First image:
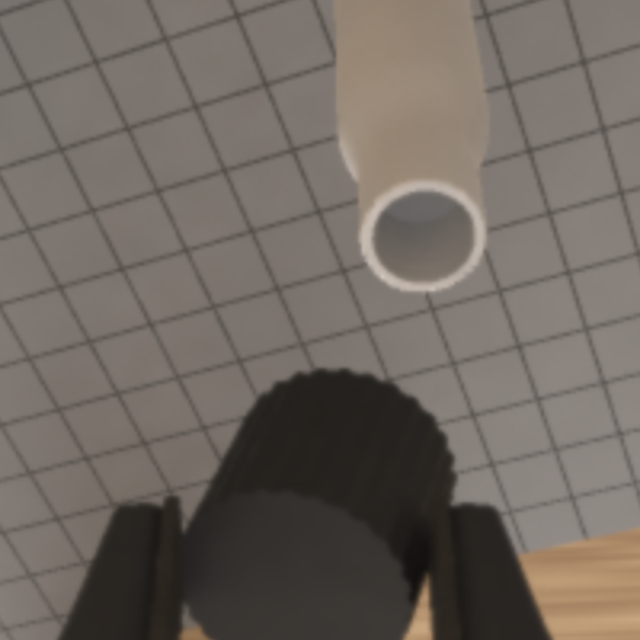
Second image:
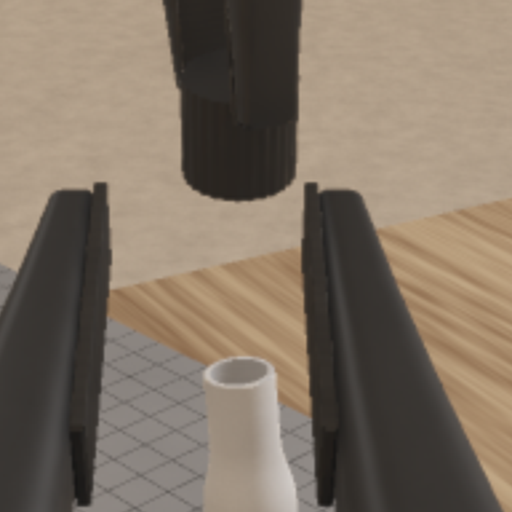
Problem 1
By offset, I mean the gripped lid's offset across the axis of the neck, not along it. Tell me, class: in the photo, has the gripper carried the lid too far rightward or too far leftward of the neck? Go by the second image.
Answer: It has carried it too far rightward.

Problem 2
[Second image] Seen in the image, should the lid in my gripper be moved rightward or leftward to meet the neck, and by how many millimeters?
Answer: Leftward, 3.0 mm

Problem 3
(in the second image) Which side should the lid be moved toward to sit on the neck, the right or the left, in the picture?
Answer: left

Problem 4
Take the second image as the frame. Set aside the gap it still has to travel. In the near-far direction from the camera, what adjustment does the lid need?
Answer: Move it farther from the camera.

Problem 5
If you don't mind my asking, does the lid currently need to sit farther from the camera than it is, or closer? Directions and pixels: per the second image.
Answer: farther

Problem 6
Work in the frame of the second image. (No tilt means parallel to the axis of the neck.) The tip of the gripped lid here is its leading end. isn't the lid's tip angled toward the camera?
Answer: no

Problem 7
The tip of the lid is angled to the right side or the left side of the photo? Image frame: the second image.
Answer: It is angled to the left side.

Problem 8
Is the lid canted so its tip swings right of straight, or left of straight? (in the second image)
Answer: Left
